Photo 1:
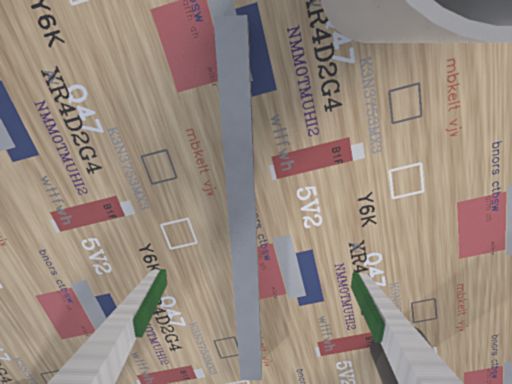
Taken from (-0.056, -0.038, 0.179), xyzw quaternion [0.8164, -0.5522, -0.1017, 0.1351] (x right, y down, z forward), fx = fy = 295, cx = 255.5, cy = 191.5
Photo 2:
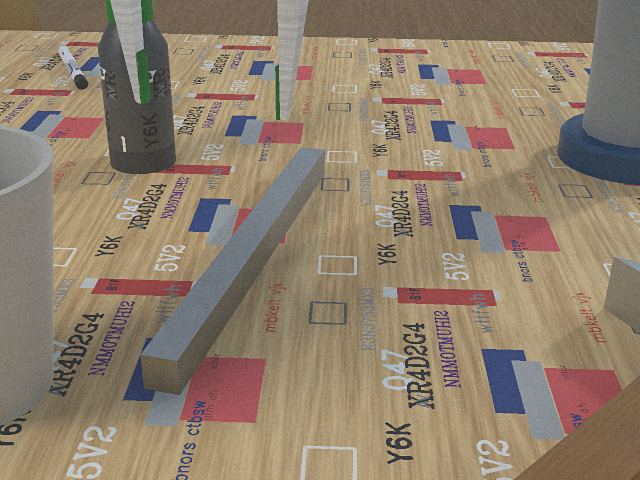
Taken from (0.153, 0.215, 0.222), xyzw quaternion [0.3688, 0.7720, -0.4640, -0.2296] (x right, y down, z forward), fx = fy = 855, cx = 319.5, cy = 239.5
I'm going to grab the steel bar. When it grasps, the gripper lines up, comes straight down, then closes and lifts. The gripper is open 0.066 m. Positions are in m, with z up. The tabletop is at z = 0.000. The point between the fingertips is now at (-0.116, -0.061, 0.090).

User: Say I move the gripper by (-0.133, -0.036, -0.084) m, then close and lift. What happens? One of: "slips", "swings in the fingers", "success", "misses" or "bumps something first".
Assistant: swings in the fingers

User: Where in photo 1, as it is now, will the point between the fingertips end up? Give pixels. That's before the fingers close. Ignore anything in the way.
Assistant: (239, 360)

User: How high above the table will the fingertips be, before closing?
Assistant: 0.006 m

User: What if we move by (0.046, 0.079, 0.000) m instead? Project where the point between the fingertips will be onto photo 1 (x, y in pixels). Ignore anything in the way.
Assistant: (59, 57)

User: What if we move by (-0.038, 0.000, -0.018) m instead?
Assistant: (228, 318)
